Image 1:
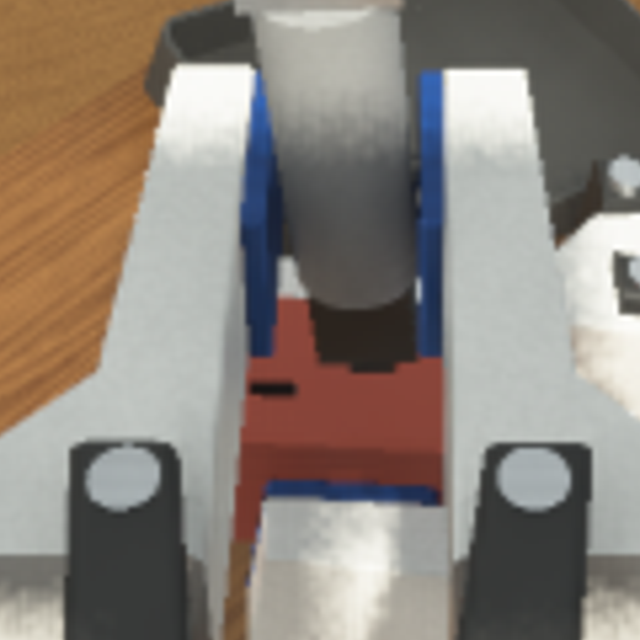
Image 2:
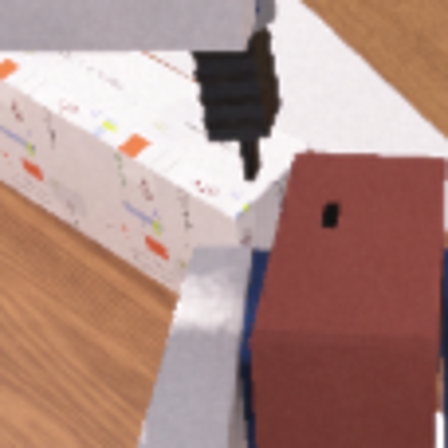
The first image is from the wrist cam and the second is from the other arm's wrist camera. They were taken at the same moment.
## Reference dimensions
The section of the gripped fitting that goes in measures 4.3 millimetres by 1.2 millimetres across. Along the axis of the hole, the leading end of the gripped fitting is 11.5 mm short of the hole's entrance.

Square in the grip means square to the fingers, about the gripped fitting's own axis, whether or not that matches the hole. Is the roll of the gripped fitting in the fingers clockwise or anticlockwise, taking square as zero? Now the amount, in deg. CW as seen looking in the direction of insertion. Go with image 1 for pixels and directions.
Unclear from this view: somewhere between 6 deg clockwise and 23 deg anticlockwise. A closer look or another angle would help.
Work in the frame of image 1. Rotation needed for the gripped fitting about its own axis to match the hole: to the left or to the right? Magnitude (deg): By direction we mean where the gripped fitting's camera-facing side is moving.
Hard to tell from this view: probably between 5 deg left and 24 deg right. A closer look or another angle would help.
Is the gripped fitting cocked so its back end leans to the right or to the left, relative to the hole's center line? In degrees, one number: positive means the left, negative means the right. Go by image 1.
8
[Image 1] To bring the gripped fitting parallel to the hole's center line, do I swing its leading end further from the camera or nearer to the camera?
Nearer
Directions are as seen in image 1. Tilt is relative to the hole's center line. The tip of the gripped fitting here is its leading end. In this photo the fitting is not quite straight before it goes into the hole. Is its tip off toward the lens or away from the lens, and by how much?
Away from the lens, 7°
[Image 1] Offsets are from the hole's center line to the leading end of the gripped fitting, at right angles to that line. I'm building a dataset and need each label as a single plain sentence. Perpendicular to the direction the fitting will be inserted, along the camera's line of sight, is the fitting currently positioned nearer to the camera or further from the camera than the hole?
It is positioned nearer to the camera.
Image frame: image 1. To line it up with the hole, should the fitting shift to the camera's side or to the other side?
the other side
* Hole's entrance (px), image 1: (272, 388)
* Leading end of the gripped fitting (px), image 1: (373, 367)
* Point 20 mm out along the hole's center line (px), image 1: (278, 243)
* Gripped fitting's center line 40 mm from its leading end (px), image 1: (333, 74)
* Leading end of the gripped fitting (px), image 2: (253, 172)
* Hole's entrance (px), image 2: (330, 215)
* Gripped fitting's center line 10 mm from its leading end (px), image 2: (237, 79)
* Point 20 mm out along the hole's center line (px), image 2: (326, 53)
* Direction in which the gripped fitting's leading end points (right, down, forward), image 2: [0.11, 0.93, 0.35]
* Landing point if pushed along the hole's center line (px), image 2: (258, 266)
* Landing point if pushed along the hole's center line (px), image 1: (366, 449)
